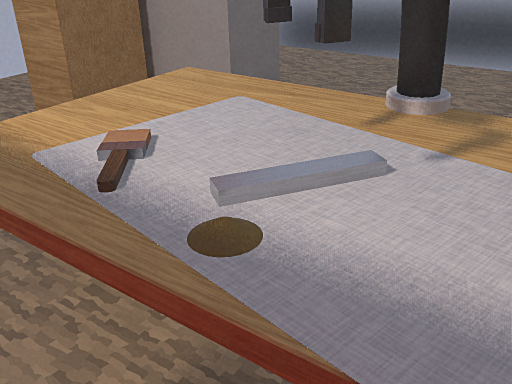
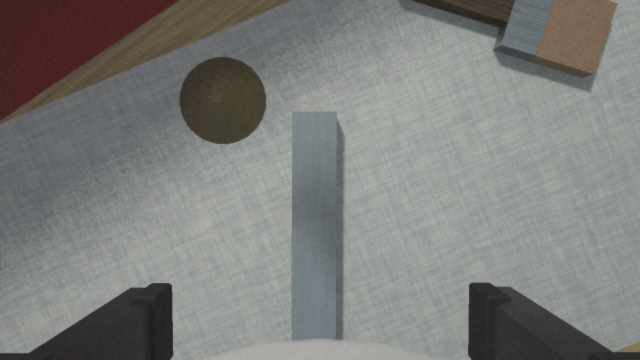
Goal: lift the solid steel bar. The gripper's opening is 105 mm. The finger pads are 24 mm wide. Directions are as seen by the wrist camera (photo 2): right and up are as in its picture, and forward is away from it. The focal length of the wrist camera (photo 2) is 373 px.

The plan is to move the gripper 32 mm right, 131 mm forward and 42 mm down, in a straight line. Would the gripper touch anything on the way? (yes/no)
no

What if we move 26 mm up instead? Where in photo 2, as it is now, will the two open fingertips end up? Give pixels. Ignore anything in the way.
(173, 246) and (468, 245)

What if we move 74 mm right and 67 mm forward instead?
(360, 273) and (555, 272)

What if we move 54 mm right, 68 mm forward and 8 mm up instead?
(323, 257) and (518, 257)
